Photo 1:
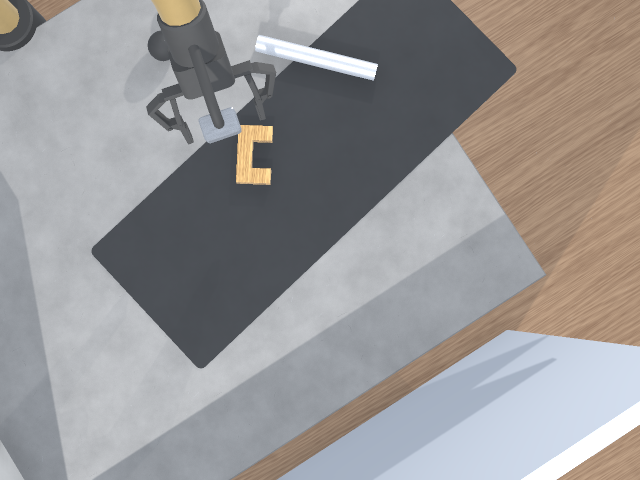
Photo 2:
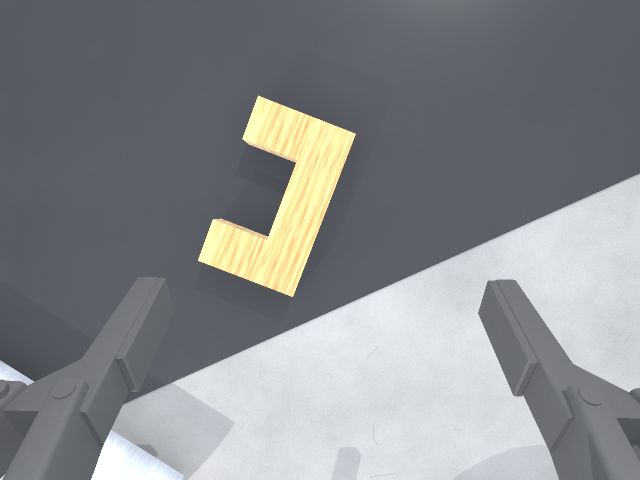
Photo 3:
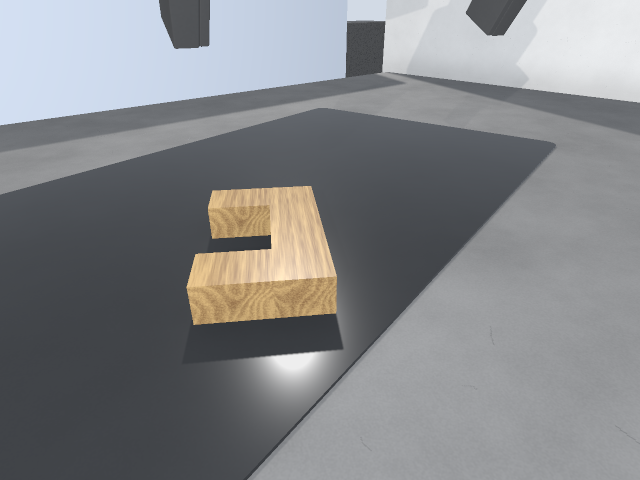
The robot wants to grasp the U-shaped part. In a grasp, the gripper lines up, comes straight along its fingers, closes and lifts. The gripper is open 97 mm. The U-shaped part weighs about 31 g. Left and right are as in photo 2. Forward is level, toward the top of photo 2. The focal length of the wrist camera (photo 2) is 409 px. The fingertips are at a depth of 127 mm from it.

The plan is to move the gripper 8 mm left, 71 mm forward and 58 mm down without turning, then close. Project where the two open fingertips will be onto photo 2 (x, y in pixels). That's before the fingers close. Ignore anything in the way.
(197, 110) and (416, 110)

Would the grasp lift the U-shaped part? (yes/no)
no

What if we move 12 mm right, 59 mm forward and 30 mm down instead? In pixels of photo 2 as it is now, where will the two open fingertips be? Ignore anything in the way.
(228, 121) and (488, 122)

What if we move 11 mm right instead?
(205, 294) and (518, 296)

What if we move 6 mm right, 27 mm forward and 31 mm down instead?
(214, 209) and (468, 210)

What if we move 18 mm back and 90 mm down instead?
(235, 292) and (416, 294)
